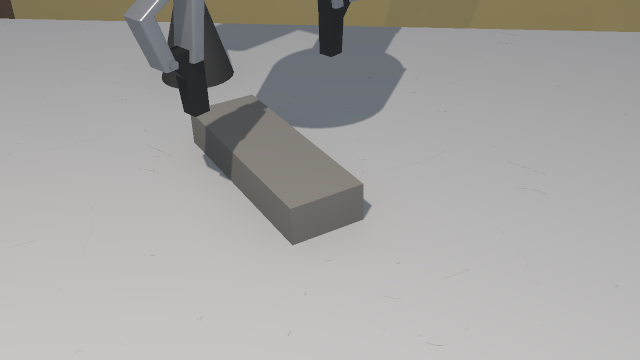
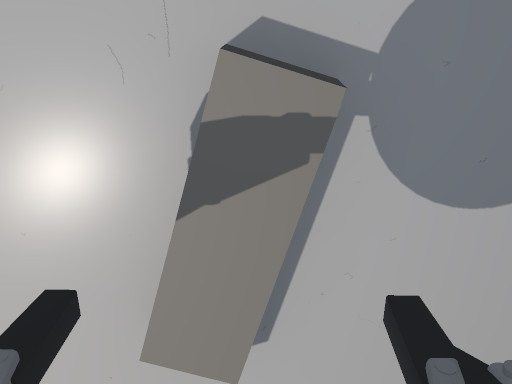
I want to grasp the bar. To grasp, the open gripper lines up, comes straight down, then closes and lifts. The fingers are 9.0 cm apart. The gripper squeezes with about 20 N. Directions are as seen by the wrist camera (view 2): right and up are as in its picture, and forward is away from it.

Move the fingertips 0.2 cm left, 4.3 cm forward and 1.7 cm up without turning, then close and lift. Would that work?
Yes.

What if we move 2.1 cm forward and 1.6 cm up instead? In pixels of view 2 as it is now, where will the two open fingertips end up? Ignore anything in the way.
(103, 241) and (366, 245)

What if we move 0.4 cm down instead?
(78, 318) and (384, 324)

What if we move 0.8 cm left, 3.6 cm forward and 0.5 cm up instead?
(95, 267) and (335, 271)

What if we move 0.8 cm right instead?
(107, 303) and (413, 308)

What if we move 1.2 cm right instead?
(119, 303) and (425, 308)

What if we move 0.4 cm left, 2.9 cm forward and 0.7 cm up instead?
(99, 263) and (350, 267)
